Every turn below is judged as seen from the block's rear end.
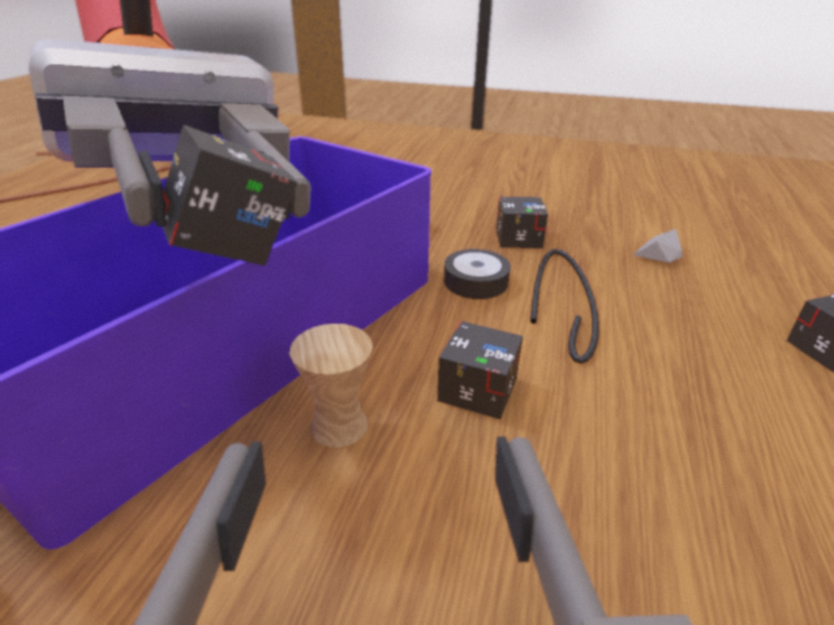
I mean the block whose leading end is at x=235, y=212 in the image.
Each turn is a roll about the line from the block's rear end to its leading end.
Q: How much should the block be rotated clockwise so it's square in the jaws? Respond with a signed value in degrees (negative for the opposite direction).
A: 20

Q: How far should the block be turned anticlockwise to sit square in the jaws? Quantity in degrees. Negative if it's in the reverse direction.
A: -20
